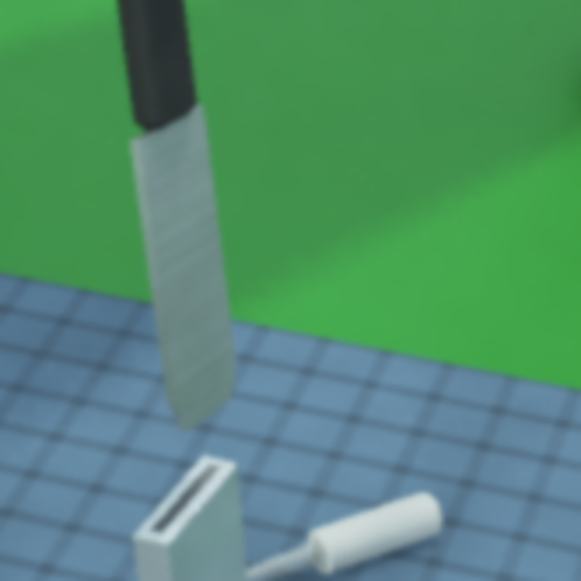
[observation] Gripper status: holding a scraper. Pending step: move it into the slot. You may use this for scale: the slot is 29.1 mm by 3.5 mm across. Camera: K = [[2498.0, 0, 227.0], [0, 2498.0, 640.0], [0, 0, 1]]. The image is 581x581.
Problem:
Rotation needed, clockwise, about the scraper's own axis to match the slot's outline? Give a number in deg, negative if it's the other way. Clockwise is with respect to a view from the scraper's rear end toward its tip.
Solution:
0

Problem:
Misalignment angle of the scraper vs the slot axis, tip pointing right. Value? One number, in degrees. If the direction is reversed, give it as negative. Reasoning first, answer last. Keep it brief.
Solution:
Tip at [206, 415]
50 mm back along its center line: [176, 191]
If it were straight, that would be at [187, 208]
The difference has a component of 9.4 px left
At about 4.8 px/mm, that's 9.4 / 4.8 = 2.0 mm
Its rear end leans asin(2.0 / 50) = 2° that way, so its tip points right
Answer: 2

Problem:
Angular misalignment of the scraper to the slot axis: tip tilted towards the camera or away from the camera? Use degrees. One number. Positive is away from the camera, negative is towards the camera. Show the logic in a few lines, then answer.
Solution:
If it were straight, the scraper would be seen about 59° from end-on
It's seen about 71° from end-on
Its rear end leans 71 - 59 = 12° away from the camera, so its tip points towards the camera
Answer: -12

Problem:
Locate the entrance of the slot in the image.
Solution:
[185, 498]

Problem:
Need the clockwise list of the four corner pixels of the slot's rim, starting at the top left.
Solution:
[208, 463], [222, 466], [162, 534], [148, 530]

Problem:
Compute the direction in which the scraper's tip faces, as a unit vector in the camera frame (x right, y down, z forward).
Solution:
[0.12, 0.90, 0.41]

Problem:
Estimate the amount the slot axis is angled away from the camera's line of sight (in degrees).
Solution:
57

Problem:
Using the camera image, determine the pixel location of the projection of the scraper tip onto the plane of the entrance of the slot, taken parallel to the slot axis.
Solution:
[213, 490]

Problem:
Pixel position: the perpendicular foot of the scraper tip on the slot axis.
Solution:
[178, 422]

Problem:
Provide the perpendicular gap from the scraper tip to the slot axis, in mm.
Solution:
6.6
